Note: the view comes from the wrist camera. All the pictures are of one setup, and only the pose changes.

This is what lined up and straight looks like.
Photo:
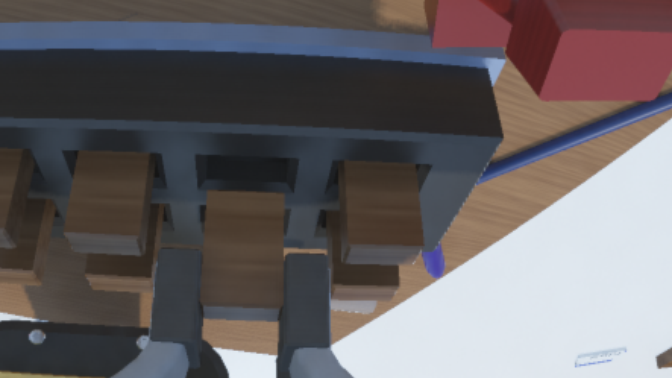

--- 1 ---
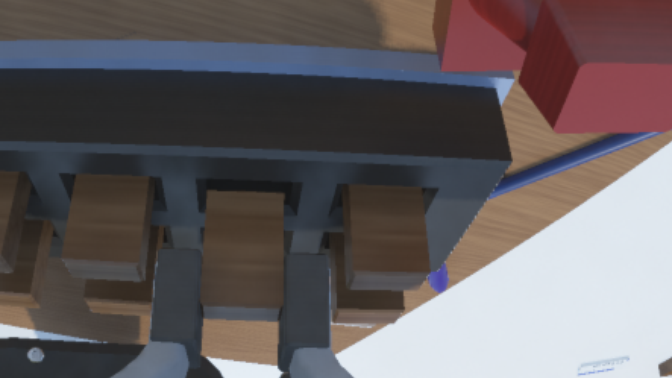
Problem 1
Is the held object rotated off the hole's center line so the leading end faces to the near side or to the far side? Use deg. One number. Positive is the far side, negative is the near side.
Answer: 0
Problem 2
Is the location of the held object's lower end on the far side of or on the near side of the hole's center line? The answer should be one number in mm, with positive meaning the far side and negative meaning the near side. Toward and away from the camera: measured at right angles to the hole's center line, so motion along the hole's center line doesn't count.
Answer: 0.5

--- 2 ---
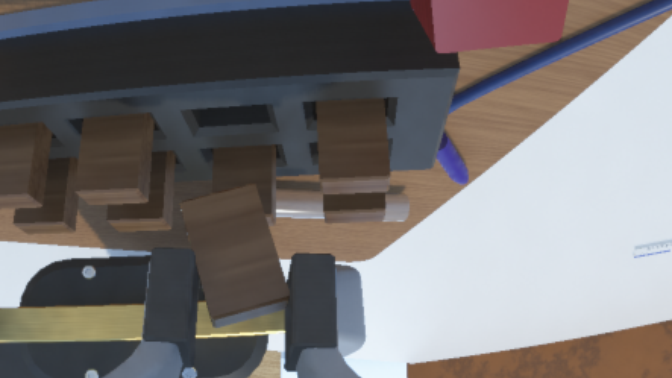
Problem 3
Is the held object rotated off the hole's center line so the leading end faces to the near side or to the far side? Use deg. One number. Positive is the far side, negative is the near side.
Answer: 4
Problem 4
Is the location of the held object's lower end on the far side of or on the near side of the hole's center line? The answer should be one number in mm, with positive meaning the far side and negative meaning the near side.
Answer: -11.8

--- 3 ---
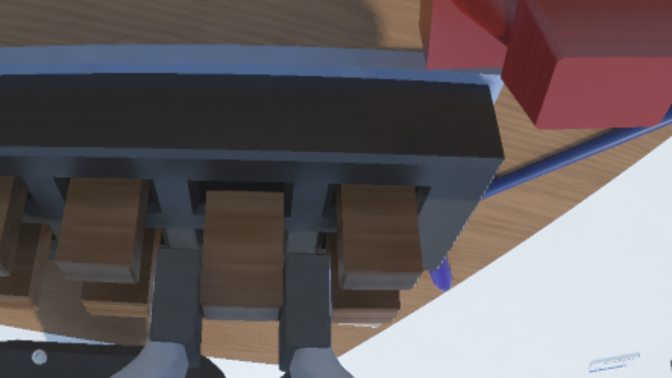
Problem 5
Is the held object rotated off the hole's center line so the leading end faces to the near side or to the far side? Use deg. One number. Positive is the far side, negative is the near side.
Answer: 0
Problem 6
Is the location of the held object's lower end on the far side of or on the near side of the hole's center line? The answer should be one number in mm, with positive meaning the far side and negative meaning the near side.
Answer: -0.2
